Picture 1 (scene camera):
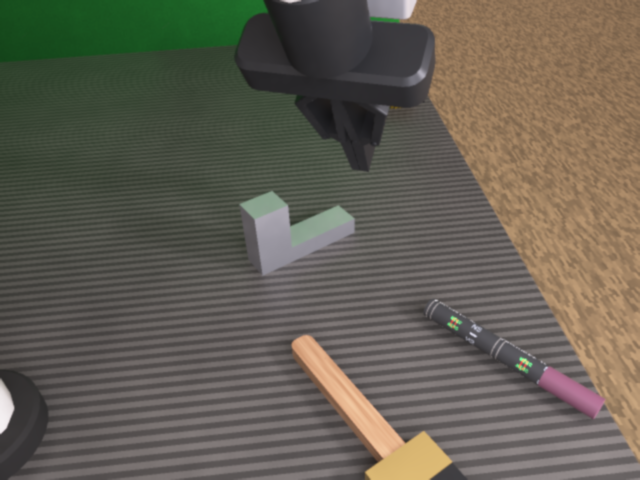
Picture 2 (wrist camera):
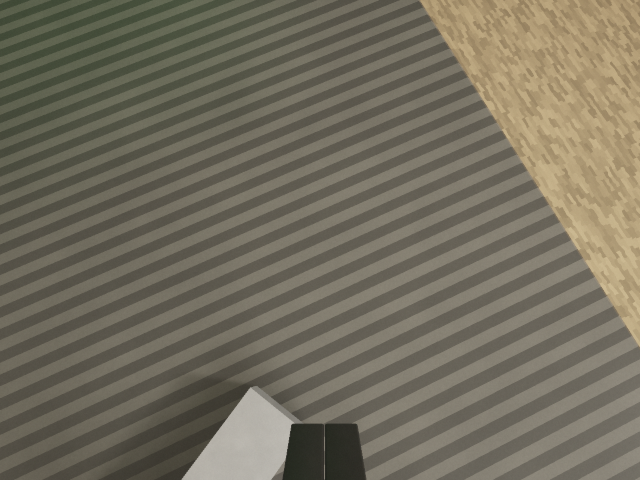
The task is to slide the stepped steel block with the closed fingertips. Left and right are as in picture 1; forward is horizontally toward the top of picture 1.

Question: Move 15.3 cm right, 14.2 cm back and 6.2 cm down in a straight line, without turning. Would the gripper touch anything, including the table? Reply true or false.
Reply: false
